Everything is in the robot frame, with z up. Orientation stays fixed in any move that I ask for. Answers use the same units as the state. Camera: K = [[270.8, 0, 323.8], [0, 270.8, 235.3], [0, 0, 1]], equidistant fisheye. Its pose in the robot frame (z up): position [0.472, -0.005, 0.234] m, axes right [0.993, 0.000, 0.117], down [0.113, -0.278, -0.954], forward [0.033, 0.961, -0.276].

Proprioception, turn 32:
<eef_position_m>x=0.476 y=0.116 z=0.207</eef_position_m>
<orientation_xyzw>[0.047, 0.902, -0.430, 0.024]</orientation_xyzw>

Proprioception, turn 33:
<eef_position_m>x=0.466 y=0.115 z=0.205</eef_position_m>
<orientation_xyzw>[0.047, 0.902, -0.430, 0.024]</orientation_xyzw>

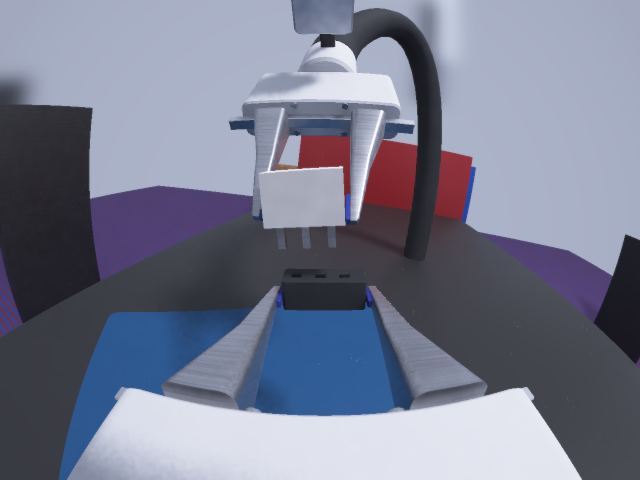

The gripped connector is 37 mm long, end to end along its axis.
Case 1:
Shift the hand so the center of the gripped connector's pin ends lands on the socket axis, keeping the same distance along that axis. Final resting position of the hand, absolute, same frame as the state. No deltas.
x=0.472 y=0.117 z=0.206

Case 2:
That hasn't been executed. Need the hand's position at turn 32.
x=0.476 y=0.116 z=0.207
